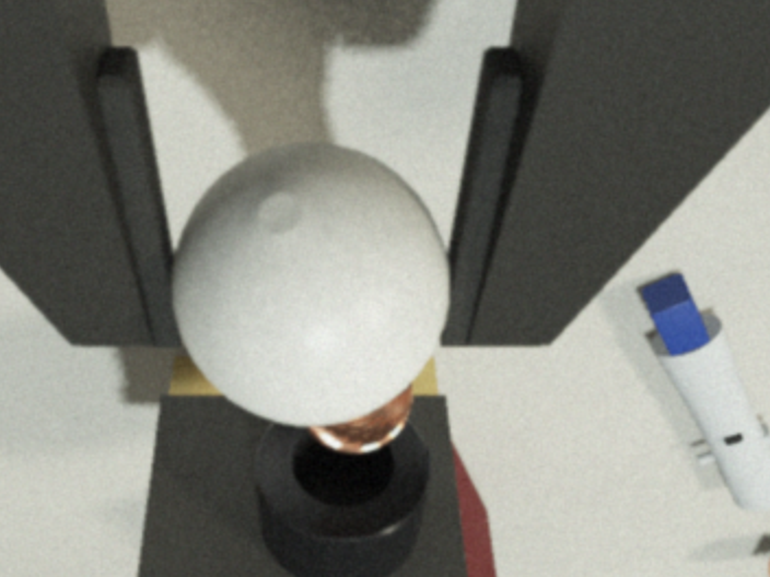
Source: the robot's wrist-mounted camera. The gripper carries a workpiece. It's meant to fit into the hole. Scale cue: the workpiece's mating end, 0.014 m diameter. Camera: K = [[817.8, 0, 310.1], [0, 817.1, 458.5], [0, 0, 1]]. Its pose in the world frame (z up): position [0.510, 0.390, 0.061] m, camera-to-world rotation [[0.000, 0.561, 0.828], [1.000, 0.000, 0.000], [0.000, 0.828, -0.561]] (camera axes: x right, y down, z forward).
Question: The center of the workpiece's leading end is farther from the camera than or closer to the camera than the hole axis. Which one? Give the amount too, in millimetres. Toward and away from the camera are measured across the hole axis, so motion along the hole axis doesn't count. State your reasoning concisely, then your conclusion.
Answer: Leading end at (355, 399), hole at (343, 462)
Gap along the axis ≈ 17.6 mm
Pushed straight in, it lands at (350, 478)
Its miss has a component of 15.5 px closer to the camera
Scale that way ≈ 5.98 px/mm
Offset = 15.5 / 5.98 = 2.6 mm
Final answer: 2.6 mm closer

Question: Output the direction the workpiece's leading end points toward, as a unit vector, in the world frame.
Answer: [0.93, 0.19, -0.31]

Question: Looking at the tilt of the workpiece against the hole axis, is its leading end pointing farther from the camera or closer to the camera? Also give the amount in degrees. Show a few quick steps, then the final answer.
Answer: Leading end at (355, 399)
30 mm back along its center line: (308, 283)
If it were straight, that would be at (371, 193)
The difference has a component of 74.8 px closer to the camera
At about 7.66 px/mm, that's 74.8 / 7.66 = 9.8 mm
Its rear end leans asin(9.8 / 30) = 19° that way, so its leading end points farther from the camera
Final answer: 19 degrees farther

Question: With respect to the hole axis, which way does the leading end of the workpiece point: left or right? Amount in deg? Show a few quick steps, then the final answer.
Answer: Leading end at (355, 399)
30 mm back along its center line: (308, 283)
If it were straight, that would be at (371, 193)
The difference has a component of 55.1 px left
At about 11.34 px/mm, that's 55.1 / 11.34 = 4.9 mm
Its rear end leans asin(4.9 / 30) = 9° that way, so its leading end points right
Final answer: 9 degrees right

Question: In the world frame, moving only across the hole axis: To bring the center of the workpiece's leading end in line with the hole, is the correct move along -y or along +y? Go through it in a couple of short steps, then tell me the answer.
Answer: Move right ≈ -1.1 mm, along [0.00, 1.00, 0.08]
Move farther from the camera ≈ 2.6 mm, along [0.00, 0.08, -1.00]
y: -1.1 × 1.0 + 2.6 × 0.08 = -0.9 mm
Final answer: -y

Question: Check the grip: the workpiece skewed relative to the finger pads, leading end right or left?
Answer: right

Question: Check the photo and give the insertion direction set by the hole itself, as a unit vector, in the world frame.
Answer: [1.00, 0.00, 0.00]

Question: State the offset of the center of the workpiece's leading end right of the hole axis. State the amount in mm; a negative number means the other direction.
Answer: 1.1

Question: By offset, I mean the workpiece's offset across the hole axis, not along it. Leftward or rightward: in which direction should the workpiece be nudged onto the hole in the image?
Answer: Leftward
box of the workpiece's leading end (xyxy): [301, 348, 411, 453]
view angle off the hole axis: 34 degrees
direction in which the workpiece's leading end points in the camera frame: [0.19, 0.26, 0.95]
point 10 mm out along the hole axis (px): (345, 420)
